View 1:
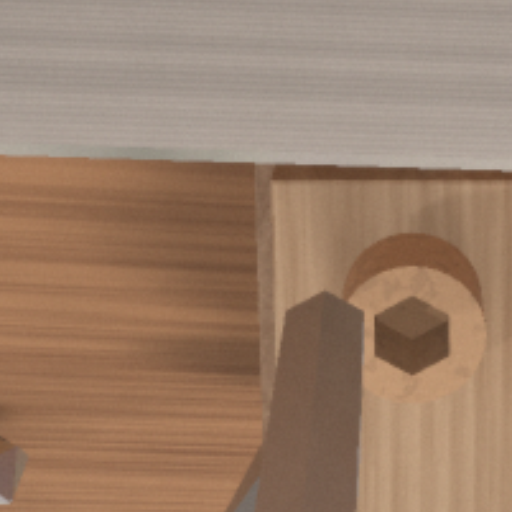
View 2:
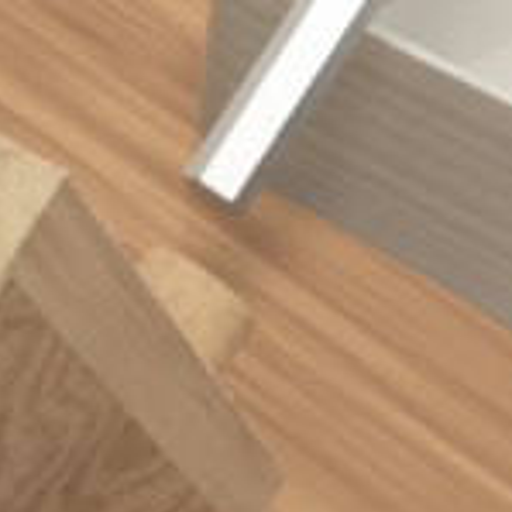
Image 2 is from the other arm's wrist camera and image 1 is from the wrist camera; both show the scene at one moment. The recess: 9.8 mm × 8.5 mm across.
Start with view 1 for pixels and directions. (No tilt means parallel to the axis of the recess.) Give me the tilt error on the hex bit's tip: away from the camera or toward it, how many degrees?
Toward the camera, 2°

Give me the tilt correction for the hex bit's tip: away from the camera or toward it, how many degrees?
Away from the camera, 2°

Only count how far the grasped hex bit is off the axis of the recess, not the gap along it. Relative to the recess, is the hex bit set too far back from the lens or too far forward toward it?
Too far forward toward the lens, 5 mm.

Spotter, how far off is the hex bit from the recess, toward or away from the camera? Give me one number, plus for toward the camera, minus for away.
+5 mm

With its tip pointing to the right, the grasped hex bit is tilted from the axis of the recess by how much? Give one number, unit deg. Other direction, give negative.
-1

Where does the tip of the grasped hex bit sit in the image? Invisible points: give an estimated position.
[325, 329]

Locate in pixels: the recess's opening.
[412, 335]

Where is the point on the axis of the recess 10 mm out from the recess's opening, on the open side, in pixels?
[412, 370]

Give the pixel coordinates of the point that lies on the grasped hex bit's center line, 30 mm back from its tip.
[312, 465]

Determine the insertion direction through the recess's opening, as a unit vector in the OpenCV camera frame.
[-0.01, -0.30, 0.95]

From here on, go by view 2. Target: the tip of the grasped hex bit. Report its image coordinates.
[210, 199]

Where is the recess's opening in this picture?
[202, 286]

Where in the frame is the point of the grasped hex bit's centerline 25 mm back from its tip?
[321, 29]

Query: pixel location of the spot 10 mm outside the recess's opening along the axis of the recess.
[247, 218]

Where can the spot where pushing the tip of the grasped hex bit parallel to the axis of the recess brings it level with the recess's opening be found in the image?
[159, 275]

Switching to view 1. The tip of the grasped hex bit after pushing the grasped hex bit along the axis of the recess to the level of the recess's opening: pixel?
[330, 292]

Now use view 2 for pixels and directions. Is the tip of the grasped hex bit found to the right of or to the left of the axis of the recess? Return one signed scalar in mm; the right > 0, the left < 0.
-5

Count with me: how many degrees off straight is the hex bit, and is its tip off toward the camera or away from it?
2 degrees, away from the camera.

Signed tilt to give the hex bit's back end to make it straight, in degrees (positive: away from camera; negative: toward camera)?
+2°

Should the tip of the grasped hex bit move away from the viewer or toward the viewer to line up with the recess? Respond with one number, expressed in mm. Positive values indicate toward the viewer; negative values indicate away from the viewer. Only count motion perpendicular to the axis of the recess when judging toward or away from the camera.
9

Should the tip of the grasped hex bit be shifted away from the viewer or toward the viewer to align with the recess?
toward
